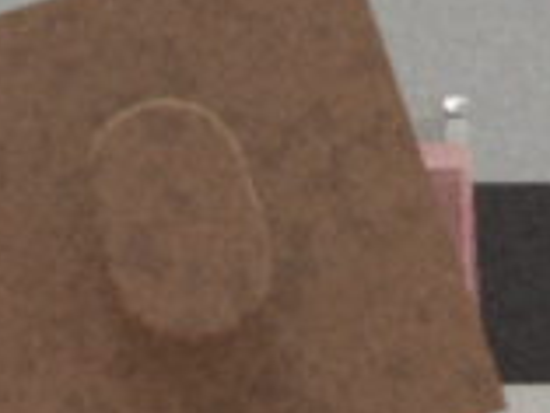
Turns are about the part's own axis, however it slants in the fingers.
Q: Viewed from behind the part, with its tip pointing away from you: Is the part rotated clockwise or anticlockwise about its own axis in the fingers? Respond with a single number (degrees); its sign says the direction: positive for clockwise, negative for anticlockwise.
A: 16
